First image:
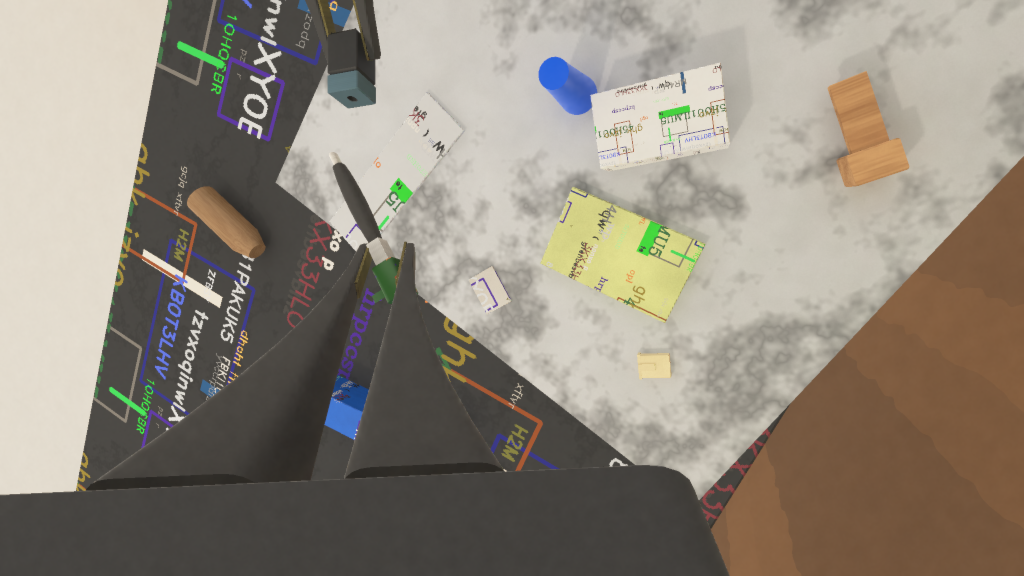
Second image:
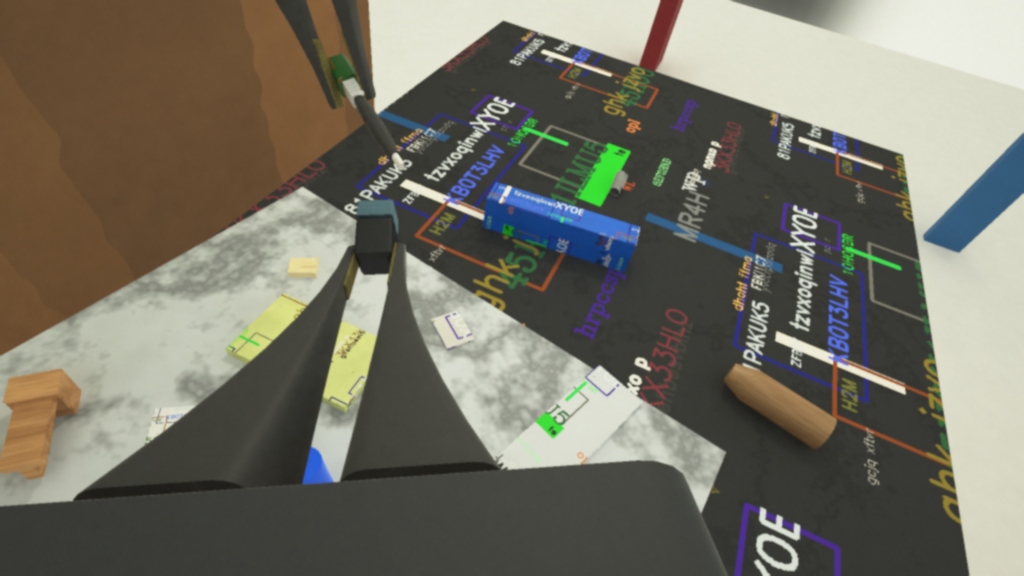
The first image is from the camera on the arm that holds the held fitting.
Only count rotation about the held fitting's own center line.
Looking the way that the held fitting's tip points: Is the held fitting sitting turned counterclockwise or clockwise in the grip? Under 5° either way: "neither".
counterclockwise
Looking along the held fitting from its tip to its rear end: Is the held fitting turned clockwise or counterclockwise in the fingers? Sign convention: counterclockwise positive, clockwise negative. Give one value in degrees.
-21
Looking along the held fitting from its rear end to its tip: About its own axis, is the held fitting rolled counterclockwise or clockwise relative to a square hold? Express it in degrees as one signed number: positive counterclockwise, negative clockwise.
21
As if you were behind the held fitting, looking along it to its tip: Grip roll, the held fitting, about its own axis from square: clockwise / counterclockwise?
counterclockwise
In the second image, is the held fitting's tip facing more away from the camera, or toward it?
toward
